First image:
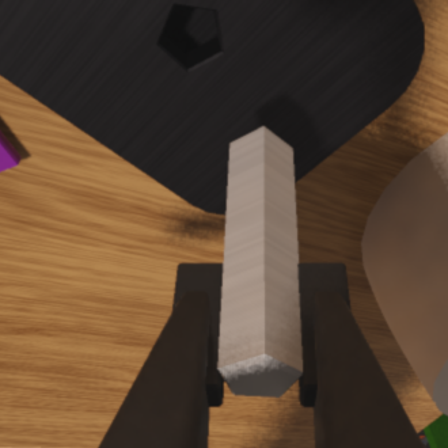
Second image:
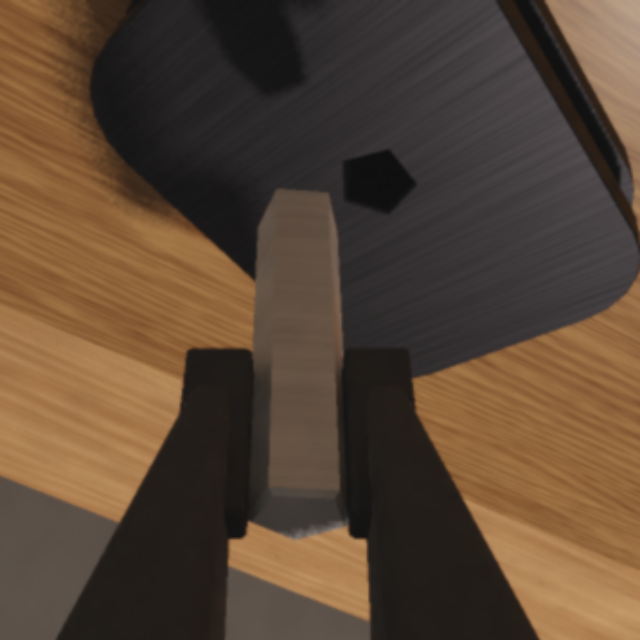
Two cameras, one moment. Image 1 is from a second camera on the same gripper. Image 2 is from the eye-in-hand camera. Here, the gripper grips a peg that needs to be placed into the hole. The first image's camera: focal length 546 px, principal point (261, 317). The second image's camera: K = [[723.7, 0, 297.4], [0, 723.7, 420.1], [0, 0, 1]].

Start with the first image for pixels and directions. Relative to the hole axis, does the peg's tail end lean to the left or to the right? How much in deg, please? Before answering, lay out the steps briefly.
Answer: Leading end at (260, 152)
50 mm back along its center line: (260, 357)
If it were straight, that would be at (318, 348)
The difference has a component of 58.9 px to the left
At about 6.51 px/mm, that's 58.9 / 6.51 = 9.0 mm
Its tail end leans asin(9.0 / 50) = 10° that way, so its leading end points to the right
=> Left, 10 degrees

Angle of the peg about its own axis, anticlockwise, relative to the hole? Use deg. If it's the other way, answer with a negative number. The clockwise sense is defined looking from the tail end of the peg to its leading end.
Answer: -29

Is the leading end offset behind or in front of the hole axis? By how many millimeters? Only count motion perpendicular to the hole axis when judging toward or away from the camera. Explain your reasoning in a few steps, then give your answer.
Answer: The first image: leading end at (260, 152), hole at (192, 37)
The second image: leading end at (299, 216), hole at (376, 182)
Let g be the gap along the axis, d the offset away from the first image's camera, and s the offset to the right in the first image
s ≈ 7.9 mm
In the first image it looks 23.2 mm out along the axis: 0.43 g + 0.9 d - 0.06 s = 23.2
In the second image it looks 7.0 mm out along the axis: 0.61 g - 0.77 d + 0.2 s = 7.0
Solving: g = 26.3 mm, d = 13.8 mm
=> Behind, 13.8 mm
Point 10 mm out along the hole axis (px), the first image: (197, 60)
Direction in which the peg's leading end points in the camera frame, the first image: [0.00, -0.81, 0.59]
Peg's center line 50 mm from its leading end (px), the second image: (299, 486)
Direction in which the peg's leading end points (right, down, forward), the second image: [0.00, -0.81, 0.59]
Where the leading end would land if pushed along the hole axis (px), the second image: (325, 121)
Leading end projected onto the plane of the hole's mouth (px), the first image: (240, 85)

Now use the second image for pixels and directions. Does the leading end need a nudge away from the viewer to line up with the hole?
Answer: Yes

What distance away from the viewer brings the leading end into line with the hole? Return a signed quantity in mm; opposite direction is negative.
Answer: 10.5
